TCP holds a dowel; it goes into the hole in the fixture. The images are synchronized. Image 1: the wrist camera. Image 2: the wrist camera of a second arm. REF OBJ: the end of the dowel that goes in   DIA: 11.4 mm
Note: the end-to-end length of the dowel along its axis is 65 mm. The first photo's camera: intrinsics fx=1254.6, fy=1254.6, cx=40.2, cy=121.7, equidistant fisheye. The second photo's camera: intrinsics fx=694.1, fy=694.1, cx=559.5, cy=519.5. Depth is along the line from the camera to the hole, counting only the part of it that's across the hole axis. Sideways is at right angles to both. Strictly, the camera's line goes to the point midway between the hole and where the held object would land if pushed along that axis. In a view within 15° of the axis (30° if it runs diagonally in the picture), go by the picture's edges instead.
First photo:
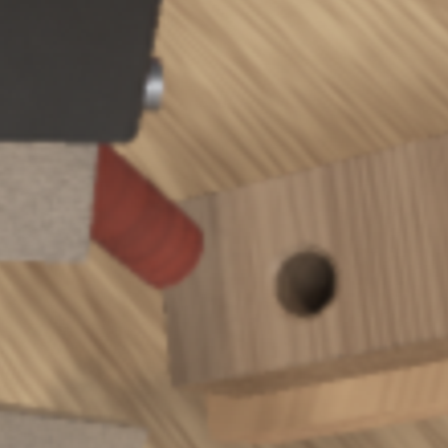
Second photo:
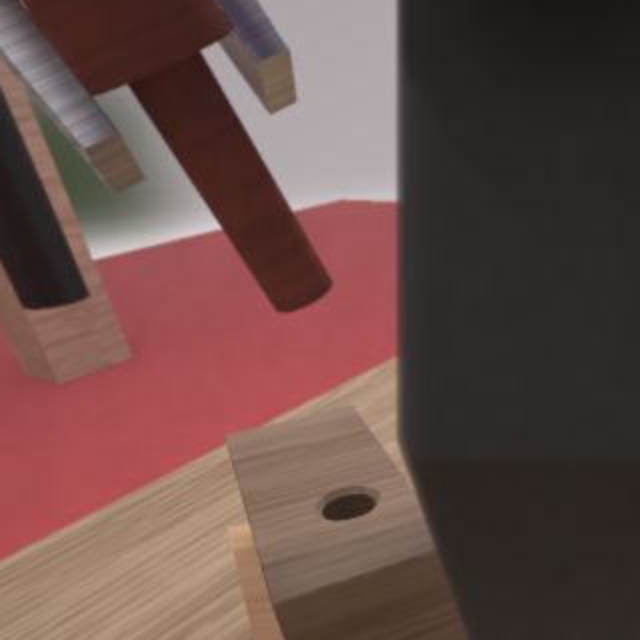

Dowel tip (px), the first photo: (169, 252)

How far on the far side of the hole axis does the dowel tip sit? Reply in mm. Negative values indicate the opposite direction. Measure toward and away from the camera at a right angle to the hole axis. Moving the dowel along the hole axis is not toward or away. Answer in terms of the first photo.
2
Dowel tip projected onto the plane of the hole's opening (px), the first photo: (286, 294)
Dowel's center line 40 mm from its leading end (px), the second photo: (146, 39)

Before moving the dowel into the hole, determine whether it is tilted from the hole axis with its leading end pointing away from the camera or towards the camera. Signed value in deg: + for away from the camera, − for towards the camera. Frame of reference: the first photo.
-12

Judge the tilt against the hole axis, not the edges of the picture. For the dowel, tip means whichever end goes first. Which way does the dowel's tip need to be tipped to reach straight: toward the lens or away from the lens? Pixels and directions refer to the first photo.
Away from the lens, by 12°.
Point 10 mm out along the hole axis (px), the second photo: (337, 462)
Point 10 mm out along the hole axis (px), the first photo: (280, 274)
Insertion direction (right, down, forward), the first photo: [0.54, 0.25, 0.80]
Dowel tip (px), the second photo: (304, 295)
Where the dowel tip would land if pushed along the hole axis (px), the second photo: (357, 507)
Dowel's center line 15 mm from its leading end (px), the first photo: (112, 202)
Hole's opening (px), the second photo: (347, 502)

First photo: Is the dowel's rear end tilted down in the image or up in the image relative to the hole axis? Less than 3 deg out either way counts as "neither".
Up

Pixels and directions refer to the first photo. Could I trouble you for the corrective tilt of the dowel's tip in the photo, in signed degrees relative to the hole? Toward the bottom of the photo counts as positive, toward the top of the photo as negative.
-14°
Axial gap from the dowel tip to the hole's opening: 45 mm
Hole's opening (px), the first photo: (302, 282)

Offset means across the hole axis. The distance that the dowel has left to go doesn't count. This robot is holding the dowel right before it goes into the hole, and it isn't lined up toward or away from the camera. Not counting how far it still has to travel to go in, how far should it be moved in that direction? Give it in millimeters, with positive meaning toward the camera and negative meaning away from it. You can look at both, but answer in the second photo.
-3 mm

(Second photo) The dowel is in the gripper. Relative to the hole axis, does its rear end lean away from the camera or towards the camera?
Towards
